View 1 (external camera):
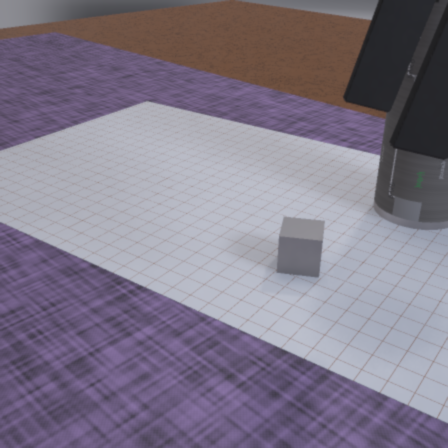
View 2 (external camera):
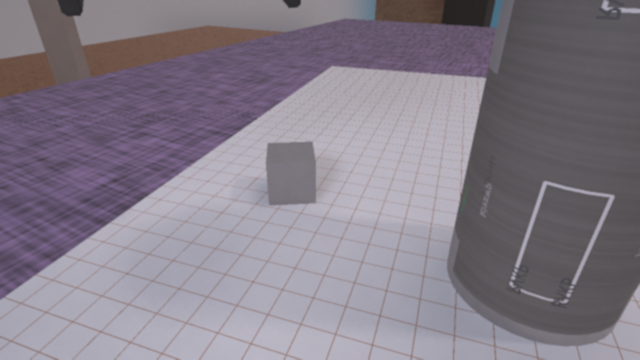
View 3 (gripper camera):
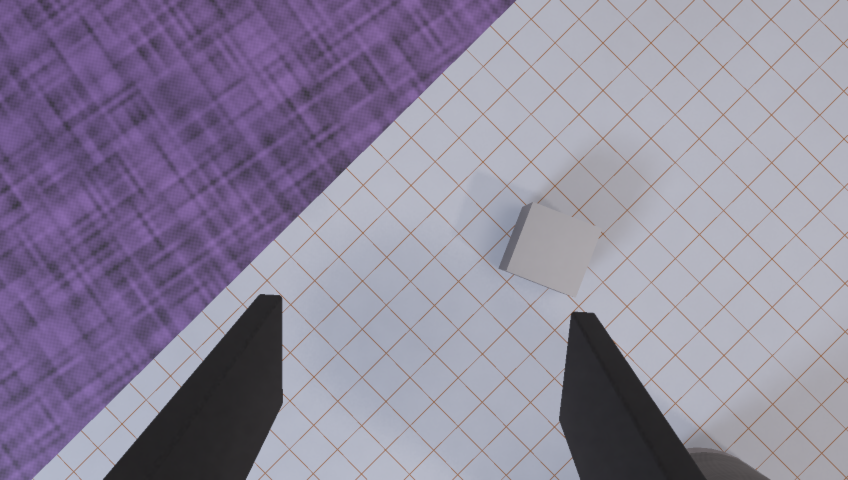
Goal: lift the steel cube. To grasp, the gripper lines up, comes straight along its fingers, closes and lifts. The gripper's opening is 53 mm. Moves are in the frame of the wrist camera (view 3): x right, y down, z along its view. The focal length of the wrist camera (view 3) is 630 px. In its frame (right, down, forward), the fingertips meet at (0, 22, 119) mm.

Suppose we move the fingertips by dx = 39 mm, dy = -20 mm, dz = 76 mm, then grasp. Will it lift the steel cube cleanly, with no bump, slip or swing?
Yes.
